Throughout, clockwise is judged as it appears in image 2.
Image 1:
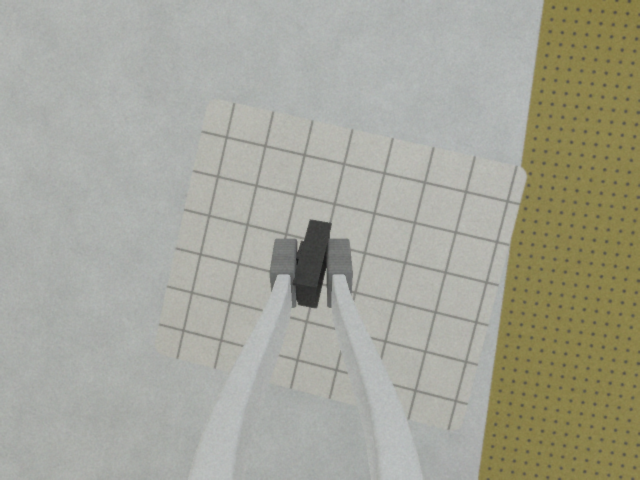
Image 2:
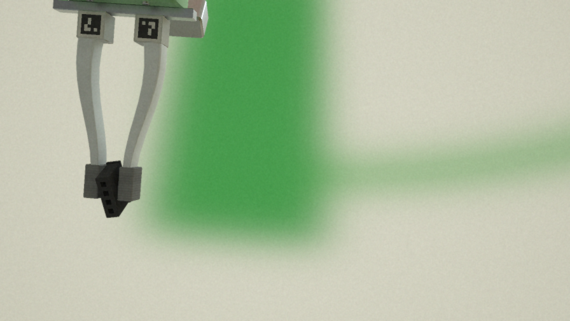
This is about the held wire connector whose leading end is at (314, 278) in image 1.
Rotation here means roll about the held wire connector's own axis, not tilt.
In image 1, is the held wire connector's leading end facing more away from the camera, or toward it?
away

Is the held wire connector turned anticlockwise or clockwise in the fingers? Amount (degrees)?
anticlockwise, 11.8 deg
